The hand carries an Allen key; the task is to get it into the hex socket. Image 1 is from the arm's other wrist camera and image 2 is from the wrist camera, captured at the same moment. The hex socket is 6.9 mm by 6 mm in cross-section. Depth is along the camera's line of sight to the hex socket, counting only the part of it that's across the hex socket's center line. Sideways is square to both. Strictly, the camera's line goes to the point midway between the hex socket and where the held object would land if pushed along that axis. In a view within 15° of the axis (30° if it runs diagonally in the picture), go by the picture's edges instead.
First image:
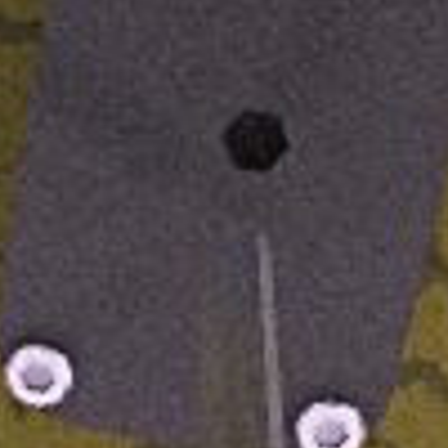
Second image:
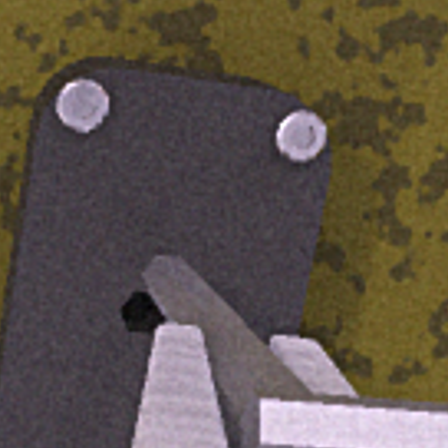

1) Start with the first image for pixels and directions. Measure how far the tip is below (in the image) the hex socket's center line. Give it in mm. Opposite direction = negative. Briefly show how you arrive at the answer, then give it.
Tip at (235, 244), hex socket at (255, 141)
Gap along the axis ≈ 9.6 mm
Pushed straight in, it lands at (236, 219)
Its miss has a component of 78.6 px down in the image
Scale that way ≈ 9.83 px/mm
Offset = 78.6 / 9.83 = 8.0 mm
Answer: 8.0

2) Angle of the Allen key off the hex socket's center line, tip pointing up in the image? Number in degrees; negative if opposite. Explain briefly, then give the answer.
Tip at (235, 244)
30 mm back along its center line: (239, 389)
If it were straight, that would be at (230, 346)
The difference has a component of 43.2 px down in the image
At about 12.0 px/mm, that's 43.2 / 12.0 = 3.6 mm
Its back end leans asin(3.6 / 30) = 7° that way, so its tip points up in the image
Answer: 7
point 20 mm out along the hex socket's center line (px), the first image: (254, 189)
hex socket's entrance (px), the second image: (143, 312)
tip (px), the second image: (165, 277)
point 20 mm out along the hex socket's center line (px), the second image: (166, 361)
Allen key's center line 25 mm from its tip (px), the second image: (195, 313)
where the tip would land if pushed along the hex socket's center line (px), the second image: (154, 257)

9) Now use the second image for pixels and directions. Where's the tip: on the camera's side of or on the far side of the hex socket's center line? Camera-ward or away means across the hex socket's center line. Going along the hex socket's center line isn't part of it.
camera's side

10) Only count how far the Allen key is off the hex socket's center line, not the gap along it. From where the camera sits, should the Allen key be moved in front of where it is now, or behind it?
behind

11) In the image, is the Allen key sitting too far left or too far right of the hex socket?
Right

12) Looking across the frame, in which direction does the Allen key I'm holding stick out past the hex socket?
To the right.
